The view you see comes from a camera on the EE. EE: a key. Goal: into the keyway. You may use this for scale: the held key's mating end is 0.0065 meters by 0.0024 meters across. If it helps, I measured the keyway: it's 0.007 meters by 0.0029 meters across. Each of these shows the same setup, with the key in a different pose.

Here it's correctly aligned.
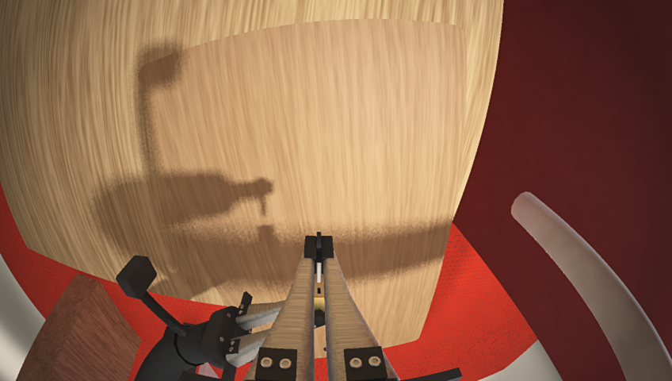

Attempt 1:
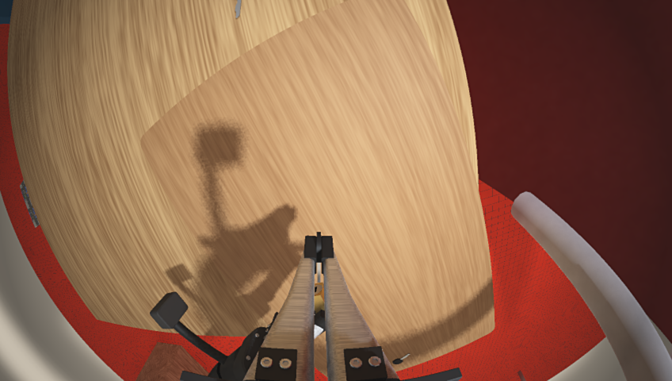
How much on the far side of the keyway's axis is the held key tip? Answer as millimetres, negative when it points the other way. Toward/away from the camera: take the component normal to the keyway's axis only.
6
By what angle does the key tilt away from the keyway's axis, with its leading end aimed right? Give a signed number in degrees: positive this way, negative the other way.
-17
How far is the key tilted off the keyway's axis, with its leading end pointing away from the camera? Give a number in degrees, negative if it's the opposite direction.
14
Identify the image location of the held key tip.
(318, 281)
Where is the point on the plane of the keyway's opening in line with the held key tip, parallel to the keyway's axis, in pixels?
(319, 283)

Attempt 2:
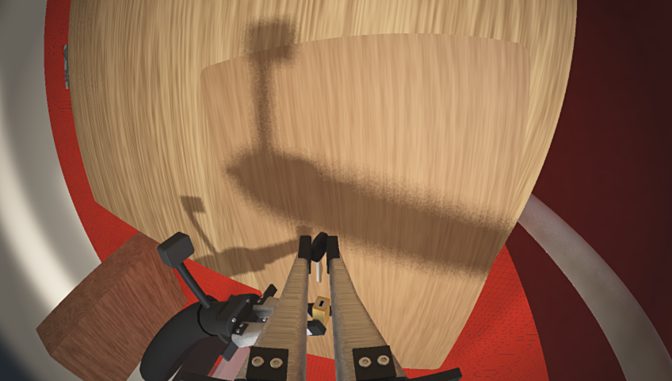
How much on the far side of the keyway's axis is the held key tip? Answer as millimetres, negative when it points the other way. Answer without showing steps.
1
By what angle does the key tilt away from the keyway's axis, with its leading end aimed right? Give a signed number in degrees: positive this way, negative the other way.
1
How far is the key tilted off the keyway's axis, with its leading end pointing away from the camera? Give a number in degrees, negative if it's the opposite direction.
-1
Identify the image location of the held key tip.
(319, 281)
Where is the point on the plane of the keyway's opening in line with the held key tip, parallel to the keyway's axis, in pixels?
(319, 302)

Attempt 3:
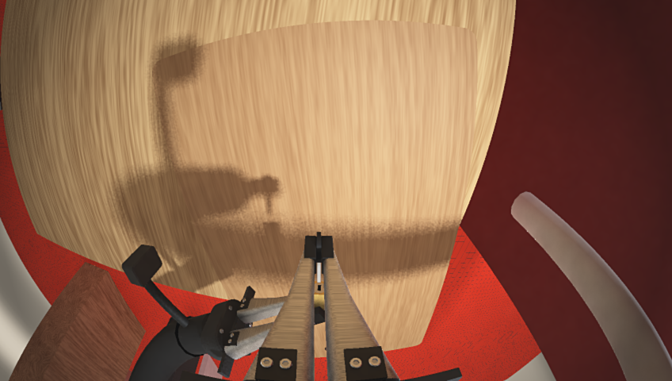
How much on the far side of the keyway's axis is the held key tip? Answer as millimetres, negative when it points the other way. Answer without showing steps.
-3
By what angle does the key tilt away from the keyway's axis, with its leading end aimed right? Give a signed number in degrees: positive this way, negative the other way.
1
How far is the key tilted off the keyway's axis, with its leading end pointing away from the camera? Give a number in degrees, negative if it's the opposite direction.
0
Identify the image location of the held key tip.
(318, 281)
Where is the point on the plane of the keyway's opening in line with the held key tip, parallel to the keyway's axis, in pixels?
(318, 290)

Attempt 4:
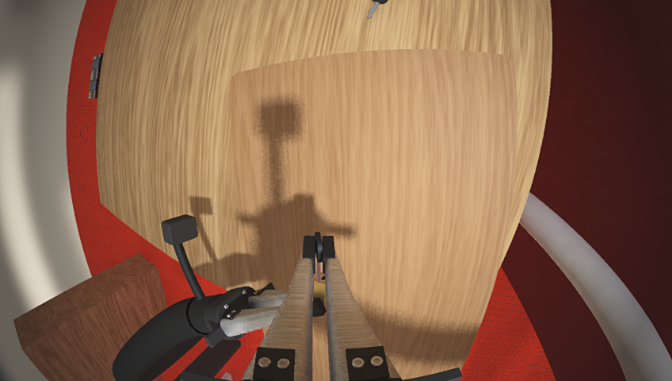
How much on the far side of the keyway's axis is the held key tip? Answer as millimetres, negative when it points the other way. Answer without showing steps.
-7
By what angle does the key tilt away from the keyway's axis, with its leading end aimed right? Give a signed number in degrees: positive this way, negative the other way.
4
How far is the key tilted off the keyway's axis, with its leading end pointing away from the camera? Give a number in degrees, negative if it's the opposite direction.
12
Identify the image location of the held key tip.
(318, 281)
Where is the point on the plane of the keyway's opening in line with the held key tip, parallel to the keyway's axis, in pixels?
(318, 282)

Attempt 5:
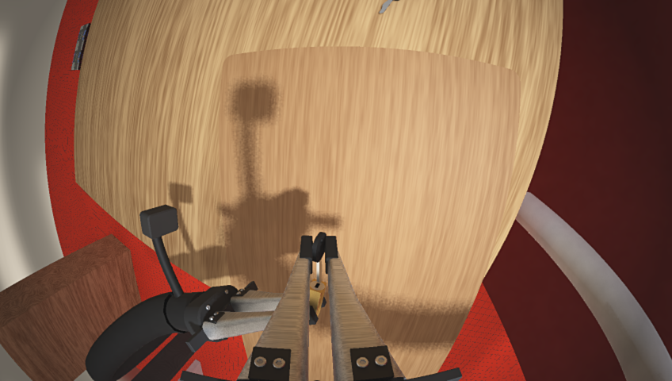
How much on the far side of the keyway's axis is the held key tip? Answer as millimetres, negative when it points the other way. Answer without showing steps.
5
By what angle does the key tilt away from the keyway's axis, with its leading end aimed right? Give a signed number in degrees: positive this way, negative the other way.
9
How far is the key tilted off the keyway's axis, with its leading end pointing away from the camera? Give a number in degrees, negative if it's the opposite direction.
11
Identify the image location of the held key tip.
(319, 281)
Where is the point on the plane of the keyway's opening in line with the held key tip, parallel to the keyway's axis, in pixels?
(319, 282)

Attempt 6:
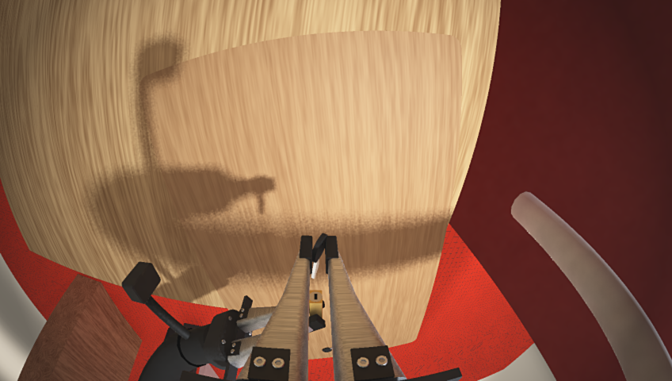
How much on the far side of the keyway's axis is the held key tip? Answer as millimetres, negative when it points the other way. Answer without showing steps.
0
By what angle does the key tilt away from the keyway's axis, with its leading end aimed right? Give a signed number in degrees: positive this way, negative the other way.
-7
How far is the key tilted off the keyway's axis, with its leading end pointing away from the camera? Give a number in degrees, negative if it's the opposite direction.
8
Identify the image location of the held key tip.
(313, 277)
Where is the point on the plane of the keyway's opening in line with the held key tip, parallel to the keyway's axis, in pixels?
(314, 296)

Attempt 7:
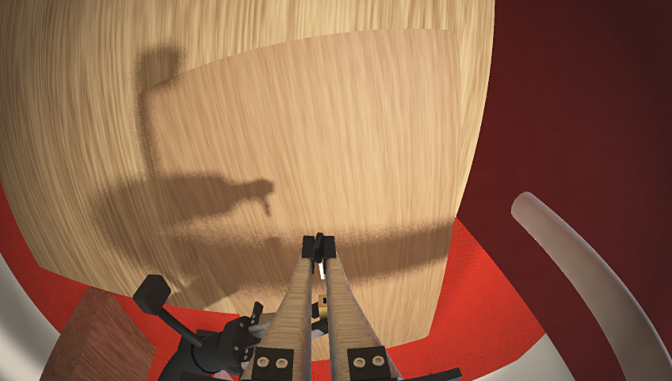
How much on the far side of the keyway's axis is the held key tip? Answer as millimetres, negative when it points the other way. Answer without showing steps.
1
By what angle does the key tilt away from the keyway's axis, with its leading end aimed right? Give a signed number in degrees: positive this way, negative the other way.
2
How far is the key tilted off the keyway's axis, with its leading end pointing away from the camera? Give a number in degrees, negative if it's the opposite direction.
6
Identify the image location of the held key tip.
(323, 278)
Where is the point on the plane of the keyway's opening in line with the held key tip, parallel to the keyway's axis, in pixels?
(325, 299)
